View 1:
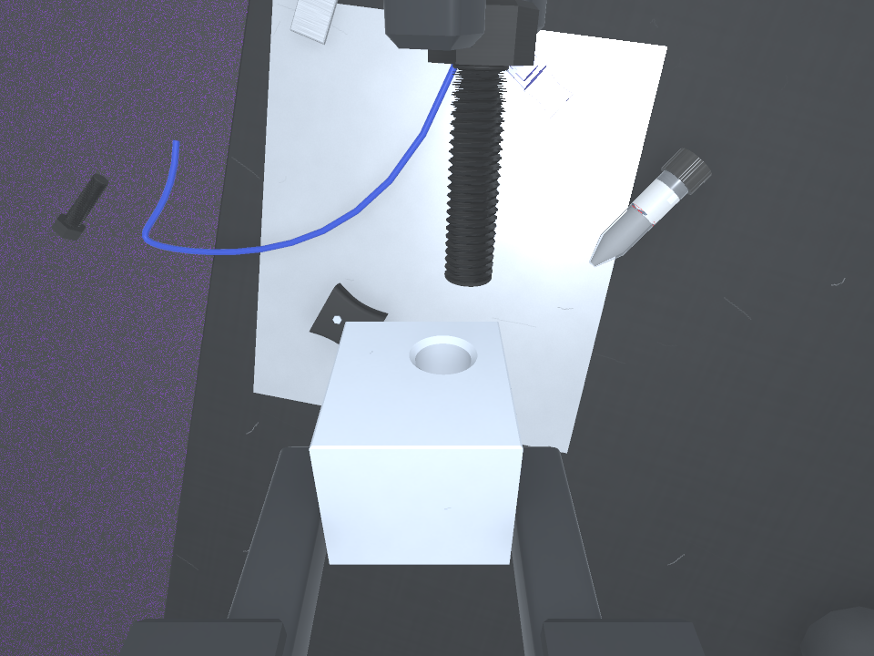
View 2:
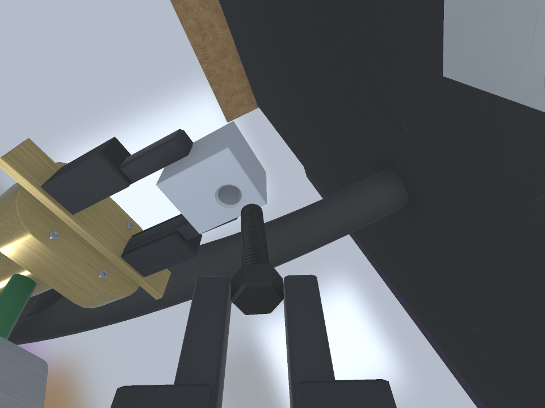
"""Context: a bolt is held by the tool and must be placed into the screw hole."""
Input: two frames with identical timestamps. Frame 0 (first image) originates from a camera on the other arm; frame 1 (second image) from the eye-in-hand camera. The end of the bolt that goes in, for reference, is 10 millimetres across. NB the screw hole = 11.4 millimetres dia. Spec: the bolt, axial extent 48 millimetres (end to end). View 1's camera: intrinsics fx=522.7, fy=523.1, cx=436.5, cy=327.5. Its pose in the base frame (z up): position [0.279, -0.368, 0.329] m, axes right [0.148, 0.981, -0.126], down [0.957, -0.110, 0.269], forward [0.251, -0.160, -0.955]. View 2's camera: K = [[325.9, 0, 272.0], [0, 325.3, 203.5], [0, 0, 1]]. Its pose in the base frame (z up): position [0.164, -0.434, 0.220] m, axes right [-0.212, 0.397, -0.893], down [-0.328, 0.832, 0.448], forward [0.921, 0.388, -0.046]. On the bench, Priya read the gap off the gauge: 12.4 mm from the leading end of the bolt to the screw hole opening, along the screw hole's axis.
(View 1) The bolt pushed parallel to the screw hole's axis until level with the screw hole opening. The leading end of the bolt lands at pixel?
[466, 329]
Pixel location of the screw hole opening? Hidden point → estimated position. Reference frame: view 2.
[229, 196]
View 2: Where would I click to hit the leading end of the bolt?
[251, 212]
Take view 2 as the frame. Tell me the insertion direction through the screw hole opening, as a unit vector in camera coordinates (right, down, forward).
[-0.02, -0.58, 0.81]
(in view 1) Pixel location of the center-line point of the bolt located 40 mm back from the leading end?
[481, 58]
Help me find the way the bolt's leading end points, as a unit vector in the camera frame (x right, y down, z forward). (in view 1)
[-0.03, 0.88, 0.47]
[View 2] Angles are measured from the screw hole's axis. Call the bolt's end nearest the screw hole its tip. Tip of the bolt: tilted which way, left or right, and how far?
4.0° to the left
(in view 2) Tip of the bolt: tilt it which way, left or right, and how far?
4.0° to the right
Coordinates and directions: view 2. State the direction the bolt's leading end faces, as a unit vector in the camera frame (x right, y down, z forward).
[-0.10, -0.57, 0.81]
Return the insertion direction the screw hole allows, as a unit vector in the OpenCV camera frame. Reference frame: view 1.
[0.00, 0.85, 0.53]
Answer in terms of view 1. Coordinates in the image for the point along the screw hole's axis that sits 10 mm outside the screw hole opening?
[443, 311]
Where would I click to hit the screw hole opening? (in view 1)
[443, 354]
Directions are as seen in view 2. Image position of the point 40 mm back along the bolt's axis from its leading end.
[256, 281]
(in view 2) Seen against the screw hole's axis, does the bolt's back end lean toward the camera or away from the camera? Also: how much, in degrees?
Toward, 1.0°
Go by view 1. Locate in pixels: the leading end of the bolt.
[468, 277]
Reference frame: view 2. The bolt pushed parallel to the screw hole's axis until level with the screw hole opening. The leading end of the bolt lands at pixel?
[252, 196]
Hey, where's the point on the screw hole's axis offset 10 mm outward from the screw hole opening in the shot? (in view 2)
[227, 209]
